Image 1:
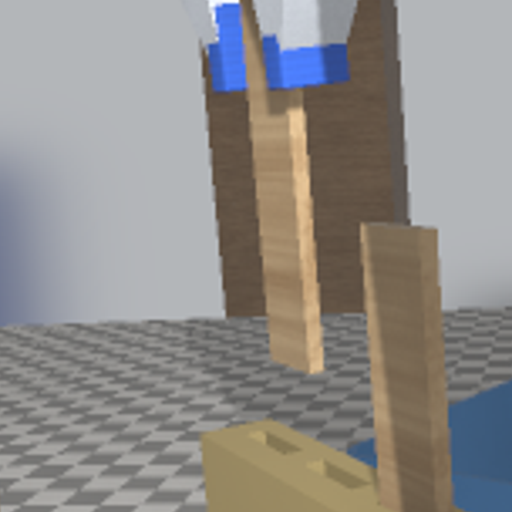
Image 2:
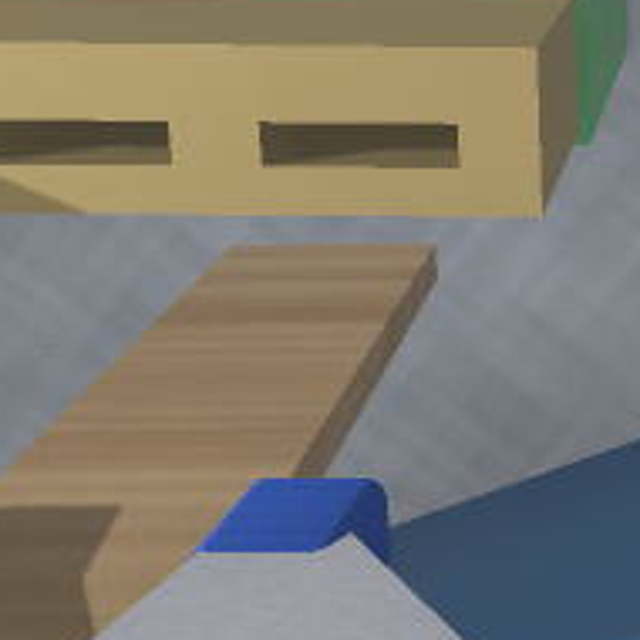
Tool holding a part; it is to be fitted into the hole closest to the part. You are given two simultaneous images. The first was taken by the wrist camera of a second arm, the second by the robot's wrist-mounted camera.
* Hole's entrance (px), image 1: (274, 441)
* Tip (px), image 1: (297, 366)
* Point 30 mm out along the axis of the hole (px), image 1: (263, 324)
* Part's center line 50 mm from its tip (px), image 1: (280, 166)
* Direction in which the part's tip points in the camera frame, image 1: [0.07, 0.98, 0.18]
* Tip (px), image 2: (336, 261)
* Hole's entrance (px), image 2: (359, 145)
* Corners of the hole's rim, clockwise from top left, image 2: (258, 121), (457, 123), (459, 168), (262, 166)
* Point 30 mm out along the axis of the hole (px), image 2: (290, 218)
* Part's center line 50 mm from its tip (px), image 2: (182, 457)
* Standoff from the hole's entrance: 17.9 mm
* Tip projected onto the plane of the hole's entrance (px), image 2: (373, 214)
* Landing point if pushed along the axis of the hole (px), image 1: (302, 434)
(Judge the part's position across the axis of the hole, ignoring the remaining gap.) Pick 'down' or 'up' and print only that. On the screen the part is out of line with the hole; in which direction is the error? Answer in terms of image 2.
down
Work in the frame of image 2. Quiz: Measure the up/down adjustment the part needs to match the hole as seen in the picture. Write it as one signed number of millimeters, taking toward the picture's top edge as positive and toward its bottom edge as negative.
+8.5 mm
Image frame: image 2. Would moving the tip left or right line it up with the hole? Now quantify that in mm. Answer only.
Left, 0.9 mm
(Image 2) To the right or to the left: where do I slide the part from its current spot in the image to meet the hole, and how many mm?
To the left, 0.9 mm
